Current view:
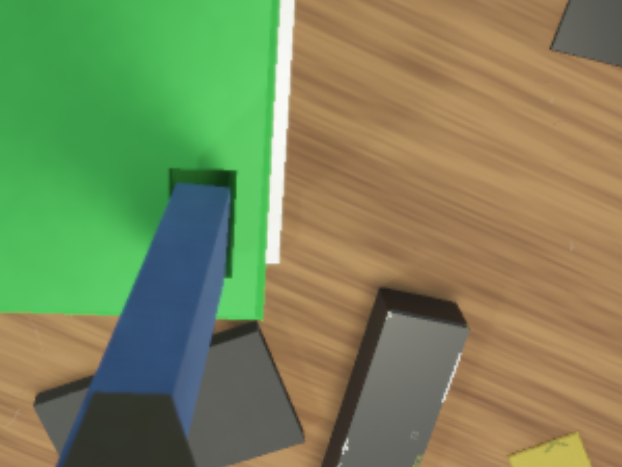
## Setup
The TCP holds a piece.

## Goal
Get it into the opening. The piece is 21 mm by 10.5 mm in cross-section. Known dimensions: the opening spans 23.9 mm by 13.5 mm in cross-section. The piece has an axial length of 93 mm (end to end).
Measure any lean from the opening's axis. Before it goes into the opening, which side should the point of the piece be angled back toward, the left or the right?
It should be angled back toward the left.
